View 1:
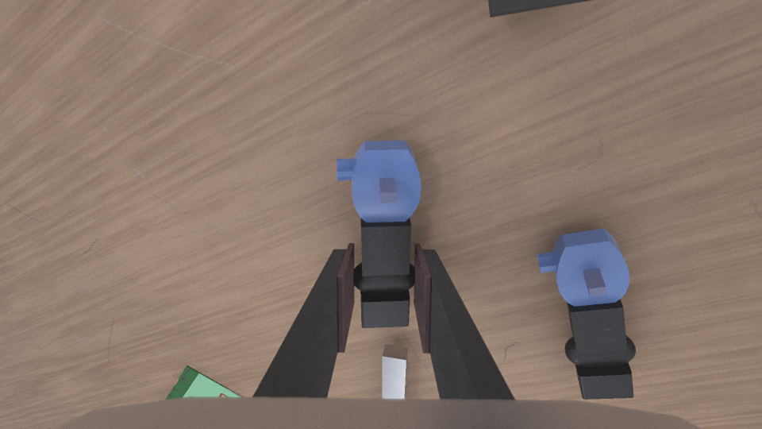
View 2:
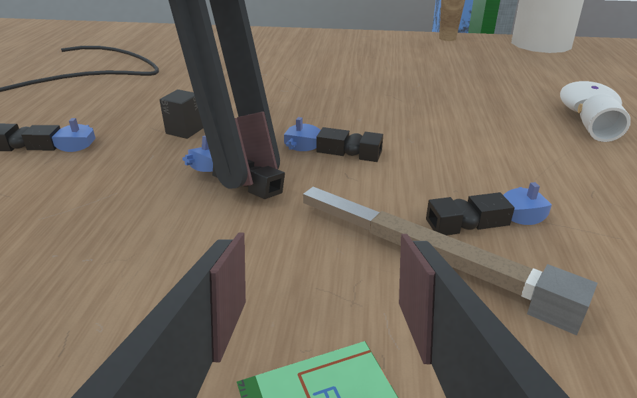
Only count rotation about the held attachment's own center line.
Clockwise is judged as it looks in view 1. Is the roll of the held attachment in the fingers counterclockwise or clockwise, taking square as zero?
Counterclockwise
